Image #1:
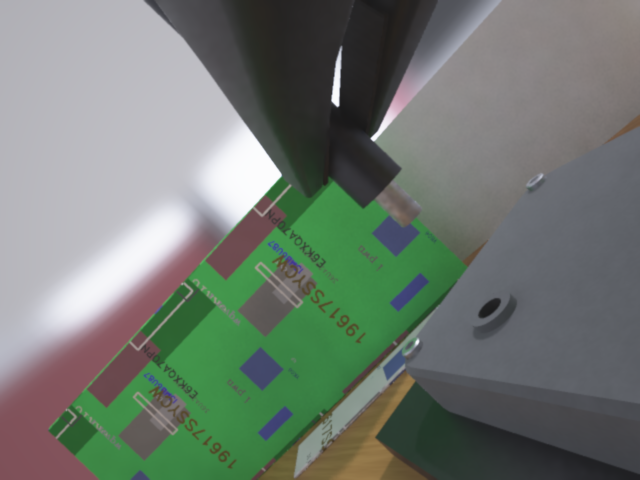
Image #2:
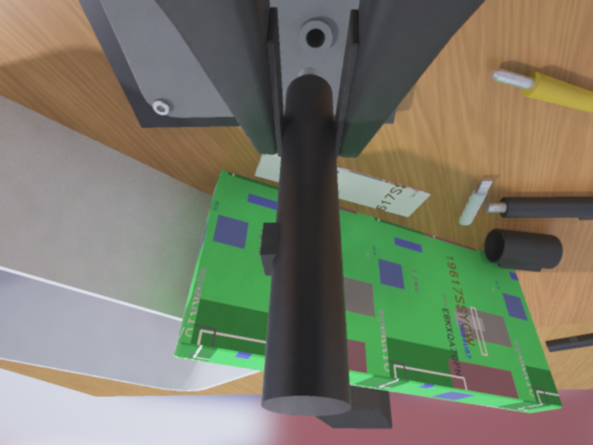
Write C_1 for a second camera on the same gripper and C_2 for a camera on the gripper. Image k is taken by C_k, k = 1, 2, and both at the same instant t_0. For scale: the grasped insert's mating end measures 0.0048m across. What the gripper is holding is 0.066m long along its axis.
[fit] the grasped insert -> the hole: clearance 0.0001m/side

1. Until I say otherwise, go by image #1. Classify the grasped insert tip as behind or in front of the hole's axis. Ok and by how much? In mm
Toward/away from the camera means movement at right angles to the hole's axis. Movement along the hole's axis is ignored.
In front, 1.6 mm

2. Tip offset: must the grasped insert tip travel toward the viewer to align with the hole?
No

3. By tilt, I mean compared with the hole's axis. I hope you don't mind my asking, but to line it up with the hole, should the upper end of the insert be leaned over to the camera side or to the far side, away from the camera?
Far side

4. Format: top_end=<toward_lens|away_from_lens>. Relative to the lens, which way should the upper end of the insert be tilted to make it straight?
top_end=away_from_lens

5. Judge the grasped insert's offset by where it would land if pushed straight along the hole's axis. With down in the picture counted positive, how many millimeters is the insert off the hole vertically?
-2.0 mm
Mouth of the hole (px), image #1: (489, 308)
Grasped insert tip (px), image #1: (412, 218)
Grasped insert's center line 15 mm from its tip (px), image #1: (350, 158)
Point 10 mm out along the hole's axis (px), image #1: (449, 269)
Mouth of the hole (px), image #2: (315, 38)
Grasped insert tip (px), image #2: (309, 76)
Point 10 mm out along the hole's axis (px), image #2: (314, 59)
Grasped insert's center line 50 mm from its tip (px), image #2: (307, 277)
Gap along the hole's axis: 21.5 mm
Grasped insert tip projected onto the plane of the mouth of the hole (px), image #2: (311, 28)
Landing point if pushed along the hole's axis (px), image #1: (500, 303)
